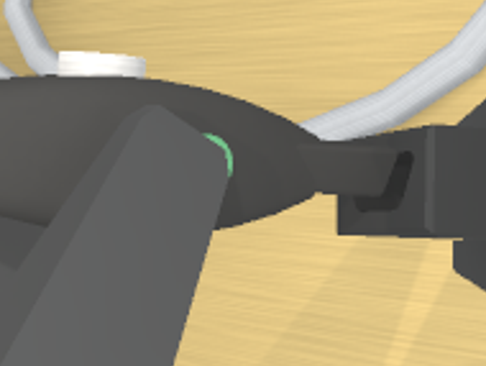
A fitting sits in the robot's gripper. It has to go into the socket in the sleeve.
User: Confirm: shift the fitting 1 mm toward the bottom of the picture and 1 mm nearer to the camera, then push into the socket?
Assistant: No. Swing the fitting's back end 3° nearer to the camera, pivoting on its tip. Twist it 10° anticlockwise, as seen from its back end. Then make that move, and push it straight in.

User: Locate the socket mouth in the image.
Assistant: (378, 183)

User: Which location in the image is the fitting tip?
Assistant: (367, 169)

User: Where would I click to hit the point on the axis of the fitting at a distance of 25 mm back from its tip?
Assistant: (45, 148)

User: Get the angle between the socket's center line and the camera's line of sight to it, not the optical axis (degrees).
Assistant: 54°

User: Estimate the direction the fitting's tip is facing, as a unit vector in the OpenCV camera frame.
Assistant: [0.95, 0.04, 0.32]

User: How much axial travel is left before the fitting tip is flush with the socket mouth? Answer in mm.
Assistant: 0 mm

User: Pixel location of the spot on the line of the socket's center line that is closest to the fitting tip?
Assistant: (374, 183)

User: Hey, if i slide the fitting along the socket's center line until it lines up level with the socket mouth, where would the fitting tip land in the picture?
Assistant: (371, 169)

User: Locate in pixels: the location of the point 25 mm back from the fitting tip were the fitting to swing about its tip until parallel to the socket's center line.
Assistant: (50, 146)
